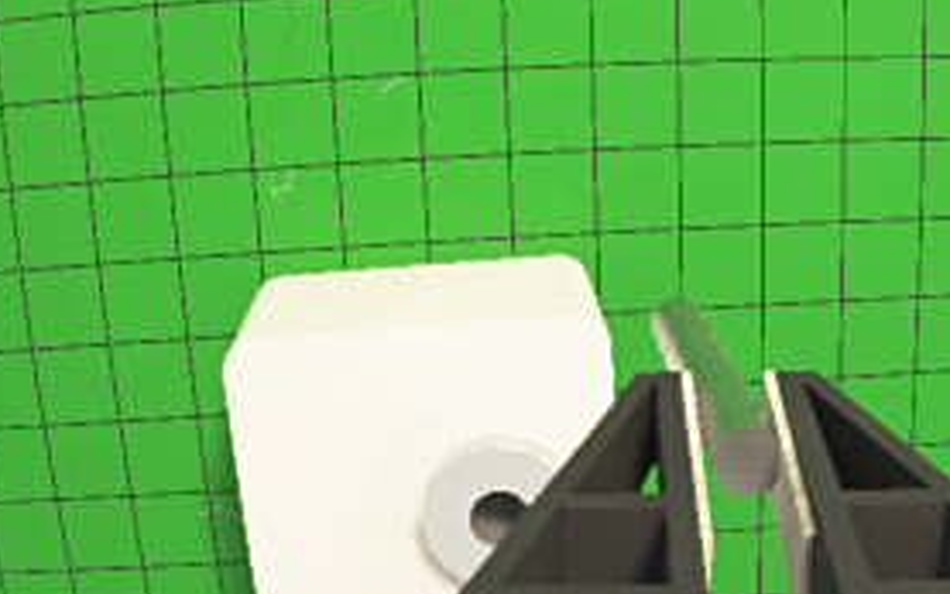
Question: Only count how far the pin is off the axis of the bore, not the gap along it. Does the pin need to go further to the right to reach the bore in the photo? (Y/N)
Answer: N
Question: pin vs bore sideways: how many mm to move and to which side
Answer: 25.0 mm, left
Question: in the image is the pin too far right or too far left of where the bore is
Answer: too far right
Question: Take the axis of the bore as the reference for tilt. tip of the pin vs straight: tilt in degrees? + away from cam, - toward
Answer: +3°
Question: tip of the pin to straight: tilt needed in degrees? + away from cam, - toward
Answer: -3°
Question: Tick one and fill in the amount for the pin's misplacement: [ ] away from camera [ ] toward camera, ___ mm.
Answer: Toward camera, 20.3 mm
